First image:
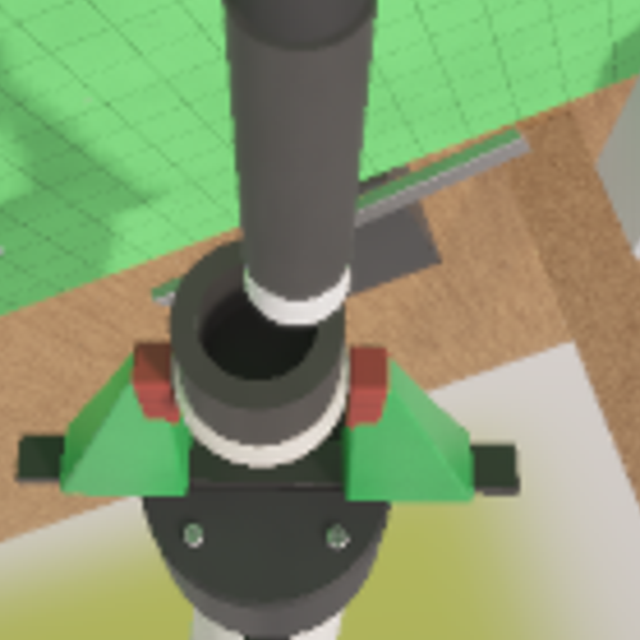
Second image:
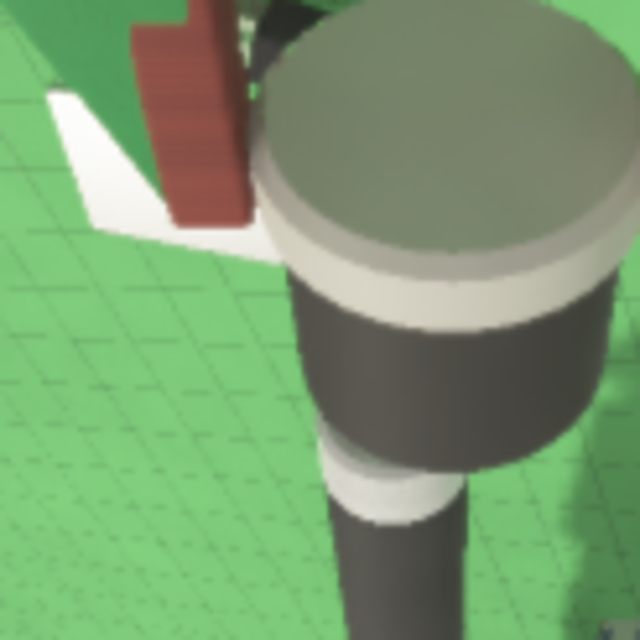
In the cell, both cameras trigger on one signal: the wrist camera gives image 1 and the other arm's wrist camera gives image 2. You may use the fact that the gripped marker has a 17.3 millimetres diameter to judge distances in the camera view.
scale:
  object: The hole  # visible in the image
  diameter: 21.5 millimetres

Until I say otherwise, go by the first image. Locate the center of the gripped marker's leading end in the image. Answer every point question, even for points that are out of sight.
(296, 276)
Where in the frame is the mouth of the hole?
(257, 320)
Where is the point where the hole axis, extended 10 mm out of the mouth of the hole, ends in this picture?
(256, 299)
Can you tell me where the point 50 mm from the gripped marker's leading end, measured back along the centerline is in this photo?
(298, 131)
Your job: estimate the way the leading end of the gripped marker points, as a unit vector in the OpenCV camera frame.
[0.02, 0.55, 0.83]
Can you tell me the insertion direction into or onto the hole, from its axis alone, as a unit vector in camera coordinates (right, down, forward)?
[0.02, 0.55, 0.83]
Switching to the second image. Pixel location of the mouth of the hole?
(452, 341)
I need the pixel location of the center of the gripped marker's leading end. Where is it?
(391, 409)
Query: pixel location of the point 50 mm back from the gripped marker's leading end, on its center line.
(404, 605)
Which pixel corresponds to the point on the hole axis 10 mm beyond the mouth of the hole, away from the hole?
(452, 396)
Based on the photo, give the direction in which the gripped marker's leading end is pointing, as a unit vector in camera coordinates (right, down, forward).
[0.00, -0.58, -0.81]
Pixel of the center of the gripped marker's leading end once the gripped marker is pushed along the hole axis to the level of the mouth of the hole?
(386, 326)
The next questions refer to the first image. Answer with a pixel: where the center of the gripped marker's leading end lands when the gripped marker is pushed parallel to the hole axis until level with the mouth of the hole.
(296, 309)
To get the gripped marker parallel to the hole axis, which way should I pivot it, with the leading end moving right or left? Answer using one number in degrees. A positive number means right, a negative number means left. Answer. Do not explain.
0
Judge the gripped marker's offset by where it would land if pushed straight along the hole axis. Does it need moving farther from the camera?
No.
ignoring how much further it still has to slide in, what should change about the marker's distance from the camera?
make it closer
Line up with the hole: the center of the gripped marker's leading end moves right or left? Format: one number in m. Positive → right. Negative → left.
-0.007
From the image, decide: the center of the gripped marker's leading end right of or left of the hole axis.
right
